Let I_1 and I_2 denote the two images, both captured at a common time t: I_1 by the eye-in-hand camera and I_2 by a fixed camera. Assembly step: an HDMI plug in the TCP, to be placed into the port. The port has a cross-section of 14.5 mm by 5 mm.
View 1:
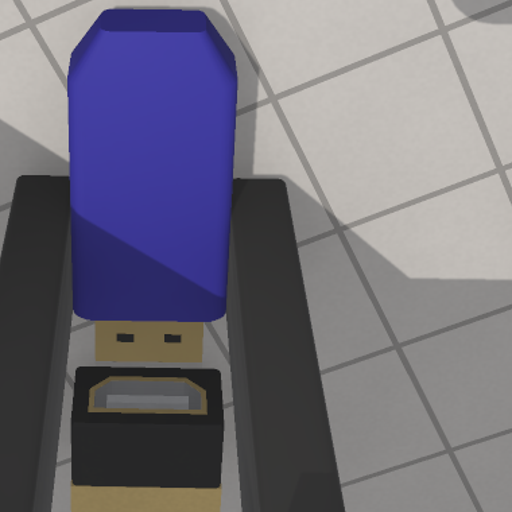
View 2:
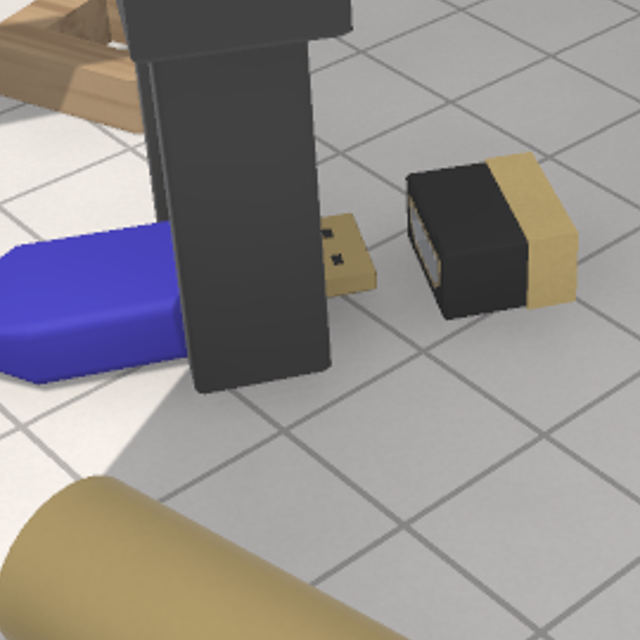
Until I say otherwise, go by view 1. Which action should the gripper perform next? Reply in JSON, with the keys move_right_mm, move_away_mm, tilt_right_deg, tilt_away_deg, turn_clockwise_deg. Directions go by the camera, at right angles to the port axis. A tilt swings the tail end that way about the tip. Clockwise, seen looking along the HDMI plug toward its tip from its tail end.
{"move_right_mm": 0.0, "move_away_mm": 0.2, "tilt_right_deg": 0, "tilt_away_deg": 0, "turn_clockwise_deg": 0}
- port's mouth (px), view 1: (147, 394)
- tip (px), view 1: (148, 351)
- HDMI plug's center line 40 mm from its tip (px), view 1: (152, 89)
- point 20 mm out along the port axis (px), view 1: (150, 278)
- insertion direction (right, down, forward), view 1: [-0.02, 0.90, 0.43]
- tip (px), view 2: (365, 254)
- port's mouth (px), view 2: (424, 246)
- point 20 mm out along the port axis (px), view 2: (274, 271)
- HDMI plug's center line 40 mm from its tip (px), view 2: (52, 309)
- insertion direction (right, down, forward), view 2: [0.95, -0.16, 0.28]
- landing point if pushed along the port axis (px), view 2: (424, 244)
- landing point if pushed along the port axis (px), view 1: (147, 396)
